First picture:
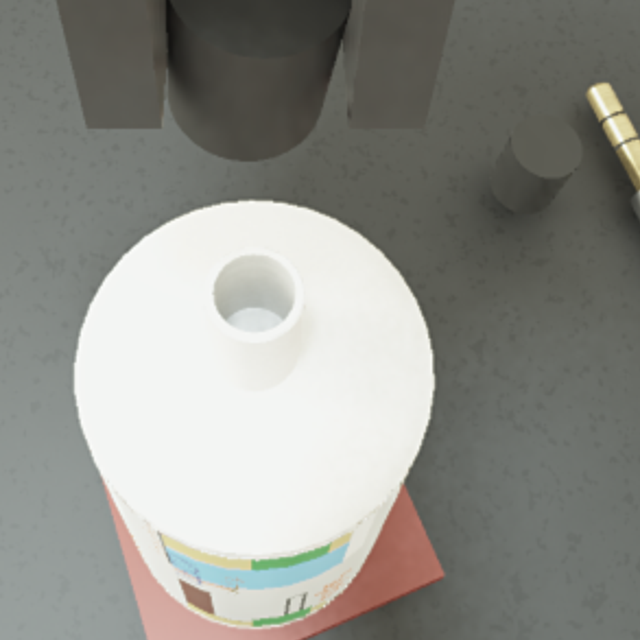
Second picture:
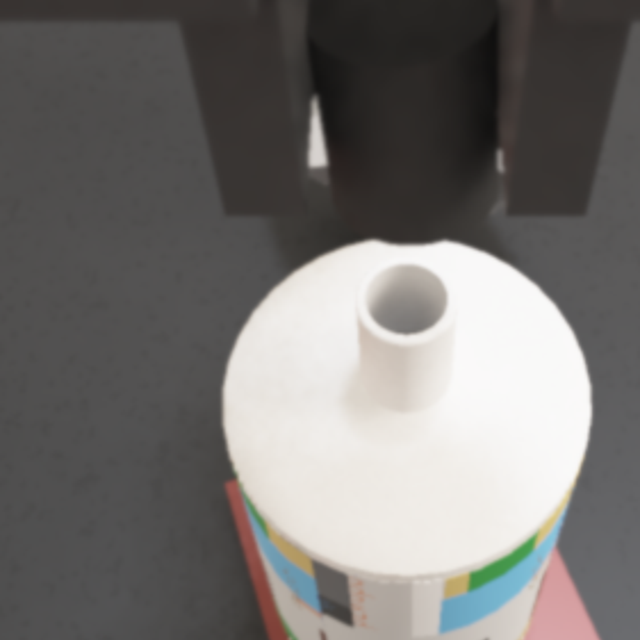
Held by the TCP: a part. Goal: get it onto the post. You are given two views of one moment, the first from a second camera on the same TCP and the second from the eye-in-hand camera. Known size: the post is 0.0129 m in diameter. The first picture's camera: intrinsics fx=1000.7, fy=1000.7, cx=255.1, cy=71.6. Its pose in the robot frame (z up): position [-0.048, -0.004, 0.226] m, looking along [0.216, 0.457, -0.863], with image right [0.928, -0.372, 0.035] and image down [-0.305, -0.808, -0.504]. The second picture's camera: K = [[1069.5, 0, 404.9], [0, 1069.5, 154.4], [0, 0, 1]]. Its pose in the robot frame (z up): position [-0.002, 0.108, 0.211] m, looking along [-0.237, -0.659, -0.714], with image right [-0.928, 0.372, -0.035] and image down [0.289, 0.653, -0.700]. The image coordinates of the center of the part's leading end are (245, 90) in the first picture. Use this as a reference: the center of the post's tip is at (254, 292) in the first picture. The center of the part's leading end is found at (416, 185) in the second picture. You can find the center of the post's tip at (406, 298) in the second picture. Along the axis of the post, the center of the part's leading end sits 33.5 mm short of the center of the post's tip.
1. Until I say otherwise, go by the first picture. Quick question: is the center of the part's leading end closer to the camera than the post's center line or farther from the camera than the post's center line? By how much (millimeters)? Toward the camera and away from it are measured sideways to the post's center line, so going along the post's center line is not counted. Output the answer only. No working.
7.9 mm farther
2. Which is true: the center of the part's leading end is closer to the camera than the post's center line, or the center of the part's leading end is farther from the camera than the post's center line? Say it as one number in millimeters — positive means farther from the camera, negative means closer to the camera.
7.9
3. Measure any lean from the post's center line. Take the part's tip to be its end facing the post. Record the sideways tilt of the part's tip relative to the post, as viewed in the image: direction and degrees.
Left, 4°
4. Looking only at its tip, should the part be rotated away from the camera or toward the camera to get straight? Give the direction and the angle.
Toward the camera, 7°
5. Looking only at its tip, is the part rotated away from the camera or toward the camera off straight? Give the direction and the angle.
Away from the camera, 7°
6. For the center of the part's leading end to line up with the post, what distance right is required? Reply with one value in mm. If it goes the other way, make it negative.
0.8
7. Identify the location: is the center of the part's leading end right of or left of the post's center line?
left
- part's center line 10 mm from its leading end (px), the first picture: (252, 42)
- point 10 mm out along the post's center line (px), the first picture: (254, 258)
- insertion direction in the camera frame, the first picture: [0.00, 0.58, 0.81]
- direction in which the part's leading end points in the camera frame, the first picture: [-0.07, 0.48, 0.88]
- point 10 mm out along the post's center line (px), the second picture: (406, 253)
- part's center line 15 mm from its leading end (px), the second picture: (405, 64)
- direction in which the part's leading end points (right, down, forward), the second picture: [0.07, 0.72, 0.69]
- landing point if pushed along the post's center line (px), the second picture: (413, 354)
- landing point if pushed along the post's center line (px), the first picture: (247, 235)
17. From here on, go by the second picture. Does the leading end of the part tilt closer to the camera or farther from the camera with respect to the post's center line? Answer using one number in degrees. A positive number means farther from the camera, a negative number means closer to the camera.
-7
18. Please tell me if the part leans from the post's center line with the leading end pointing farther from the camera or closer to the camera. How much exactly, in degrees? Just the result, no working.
7 deg closer
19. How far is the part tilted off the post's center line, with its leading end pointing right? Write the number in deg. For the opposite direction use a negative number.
4
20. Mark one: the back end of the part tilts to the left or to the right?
left
